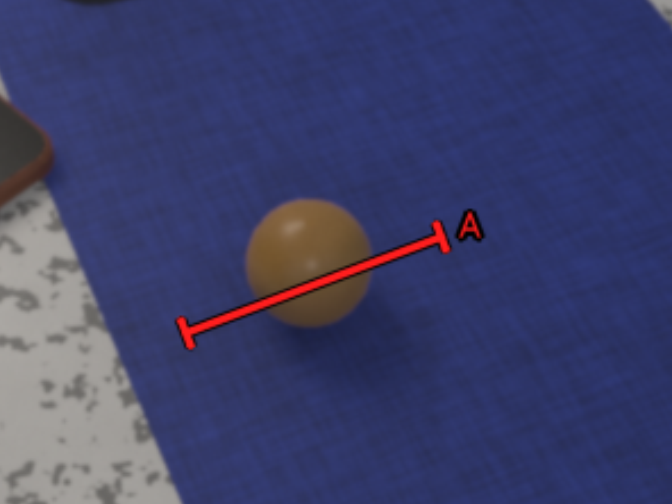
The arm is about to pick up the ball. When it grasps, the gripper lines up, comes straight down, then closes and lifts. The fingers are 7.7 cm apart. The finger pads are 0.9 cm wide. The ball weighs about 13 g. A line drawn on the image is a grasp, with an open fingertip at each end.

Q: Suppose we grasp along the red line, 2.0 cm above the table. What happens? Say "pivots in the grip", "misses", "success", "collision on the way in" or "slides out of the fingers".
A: success
